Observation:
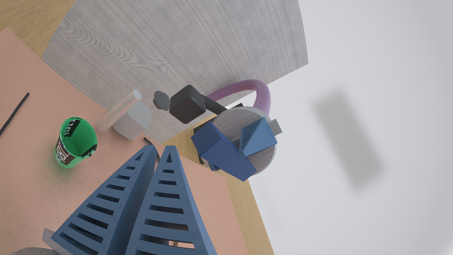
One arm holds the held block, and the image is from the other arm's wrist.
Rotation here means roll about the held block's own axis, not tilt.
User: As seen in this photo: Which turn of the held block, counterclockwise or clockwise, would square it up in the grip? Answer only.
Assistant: clockwise
